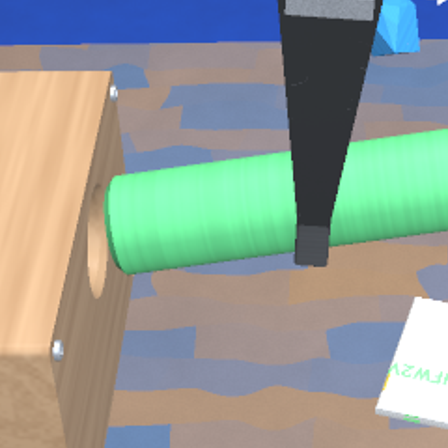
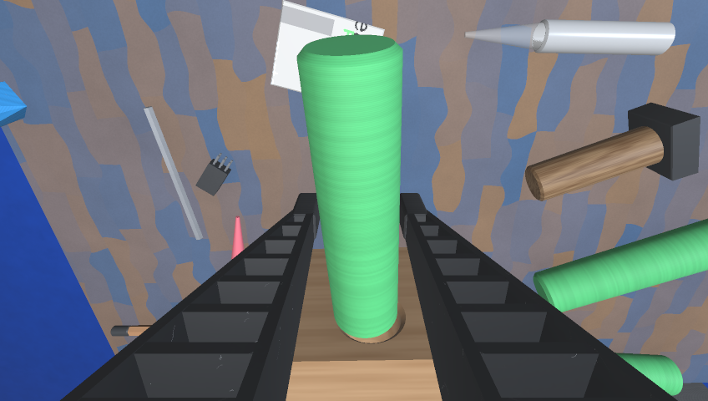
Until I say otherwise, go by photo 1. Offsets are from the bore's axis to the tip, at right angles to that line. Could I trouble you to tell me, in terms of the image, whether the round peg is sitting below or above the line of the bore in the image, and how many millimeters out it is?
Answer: Above, 4.0 mm
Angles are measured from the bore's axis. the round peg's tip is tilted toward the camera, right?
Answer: no
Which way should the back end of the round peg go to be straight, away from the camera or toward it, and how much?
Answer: Away from the camera, 4 degrees.
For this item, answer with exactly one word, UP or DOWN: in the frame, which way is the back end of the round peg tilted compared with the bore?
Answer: UP
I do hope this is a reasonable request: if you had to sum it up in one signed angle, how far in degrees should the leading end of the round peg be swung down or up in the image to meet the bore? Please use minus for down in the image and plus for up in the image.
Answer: +8°
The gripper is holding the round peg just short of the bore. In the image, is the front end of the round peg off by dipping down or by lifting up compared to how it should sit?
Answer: down
